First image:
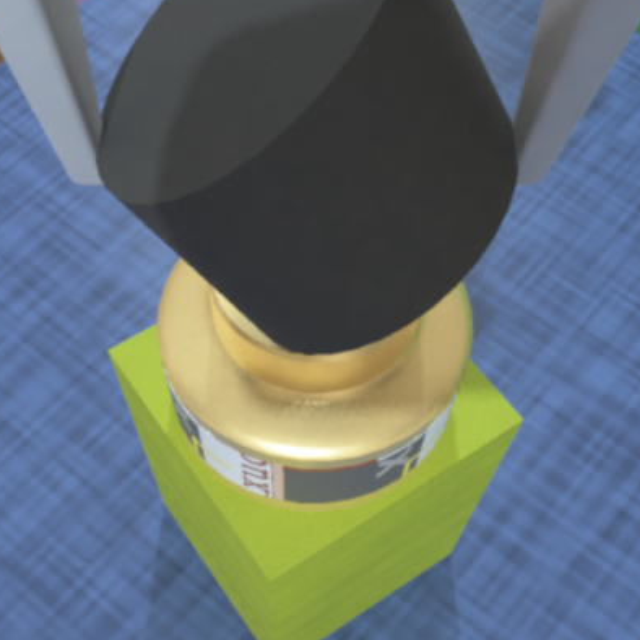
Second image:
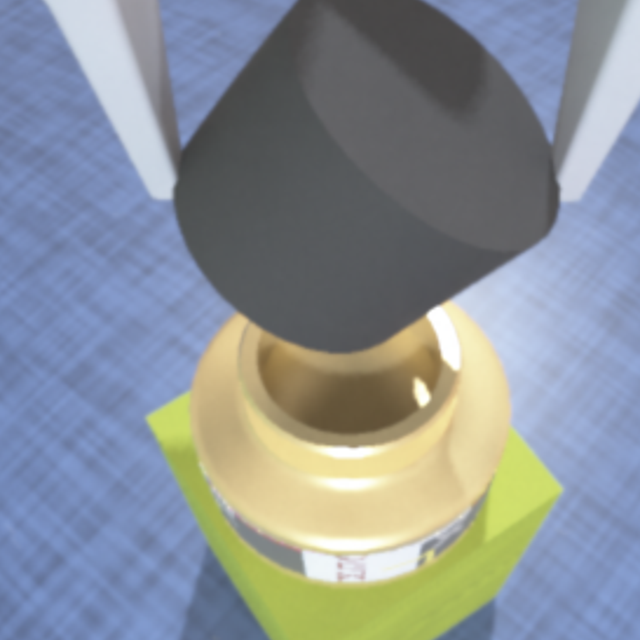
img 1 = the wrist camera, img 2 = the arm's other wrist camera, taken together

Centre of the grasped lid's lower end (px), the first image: (370, 220)
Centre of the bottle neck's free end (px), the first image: (317, 265)
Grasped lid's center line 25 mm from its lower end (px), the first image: (255, 69)
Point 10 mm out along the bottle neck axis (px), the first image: (319, 218)
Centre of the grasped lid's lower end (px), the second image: (304, 224)
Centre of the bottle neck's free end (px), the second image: (349, 352)
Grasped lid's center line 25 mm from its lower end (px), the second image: (417, 121)
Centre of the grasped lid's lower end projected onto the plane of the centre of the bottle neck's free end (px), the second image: (310, 305)
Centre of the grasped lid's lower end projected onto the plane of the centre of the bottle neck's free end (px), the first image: (358, 312)
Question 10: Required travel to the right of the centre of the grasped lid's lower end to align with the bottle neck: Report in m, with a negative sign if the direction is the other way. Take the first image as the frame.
-0.0070
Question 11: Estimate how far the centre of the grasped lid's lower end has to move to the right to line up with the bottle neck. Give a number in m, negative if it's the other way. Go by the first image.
-0.0070
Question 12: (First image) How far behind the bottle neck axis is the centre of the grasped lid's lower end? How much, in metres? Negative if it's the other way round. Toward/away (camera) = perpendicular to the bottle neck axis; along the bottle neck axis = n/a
-0.0084
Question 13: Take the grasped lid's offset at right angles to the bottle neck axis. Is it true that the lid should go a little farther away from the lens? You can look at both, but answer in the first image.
Yes
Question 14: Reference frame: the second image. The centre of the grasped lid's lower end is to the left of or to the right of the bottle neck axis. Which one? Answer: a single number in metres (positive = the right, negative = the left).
-0.0058
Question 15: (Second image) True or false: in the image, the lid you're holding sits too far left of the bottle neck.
True
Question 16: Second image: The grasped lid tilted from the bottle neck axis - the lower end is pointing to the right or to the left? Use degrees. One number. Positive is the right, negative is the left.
-34
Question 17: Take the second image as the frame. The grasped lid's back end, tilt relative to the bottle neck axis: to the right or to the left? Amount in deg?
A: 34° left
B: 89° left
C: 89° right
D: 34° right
D
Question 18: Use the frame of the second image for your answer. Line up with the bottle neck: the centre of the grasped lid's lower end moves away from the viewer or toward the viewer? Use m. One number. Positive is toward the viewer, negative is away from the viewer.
+0.0093
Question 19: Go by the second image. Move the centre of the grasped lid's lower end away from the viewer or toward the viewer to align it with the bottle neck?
Toward
